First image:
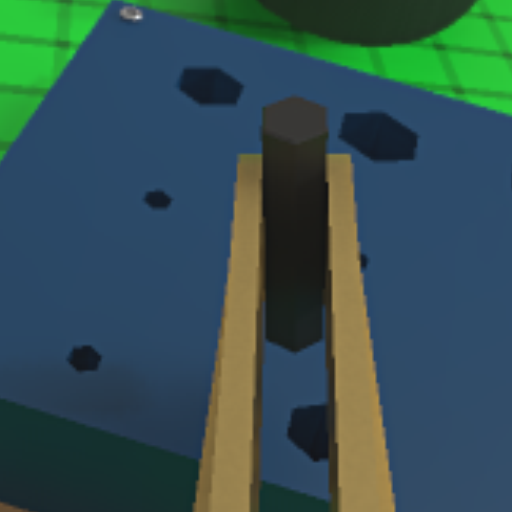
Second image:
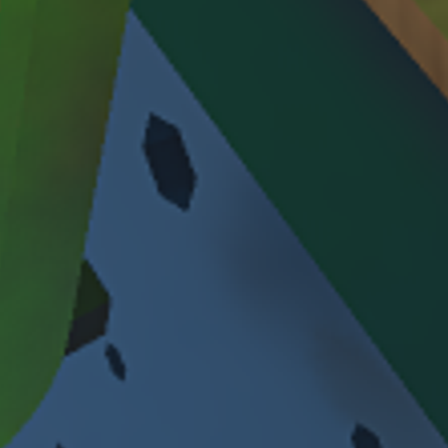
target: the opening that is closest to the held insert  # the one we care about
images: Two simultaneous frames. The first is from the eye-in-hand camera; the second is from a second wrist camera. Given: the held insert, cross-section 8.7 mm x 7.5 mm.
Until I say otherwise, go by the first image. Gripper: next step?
Swing the held insert's rear end 11° to the right and 8° away from the viewer, pivoting on its tip. Roll it 11° clockwise, as seen from its rear end. Shift the held insert 7.5 mm to the right and 3.9 mm toward the viewer. Then guide it straight in.
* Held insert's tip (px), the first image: [294, 328]
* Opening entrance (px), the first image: [320, 431]
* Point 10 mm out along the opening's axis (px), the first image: [338, 380]
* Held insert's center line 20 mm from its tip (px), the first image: [294, 220]
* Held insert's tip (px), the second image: [83, 292]
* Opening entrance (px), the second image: [168, 162]
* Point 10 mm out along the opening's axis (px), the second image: [71, 197]
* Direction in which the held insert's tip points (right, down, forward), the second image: [0.80, -0.43, 0.41]
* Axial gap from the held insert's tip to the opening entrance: 12.0 mm
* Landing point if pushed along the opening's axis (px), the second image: [199, 249]
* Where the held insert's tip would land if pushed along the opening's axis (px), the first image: [274, 390]
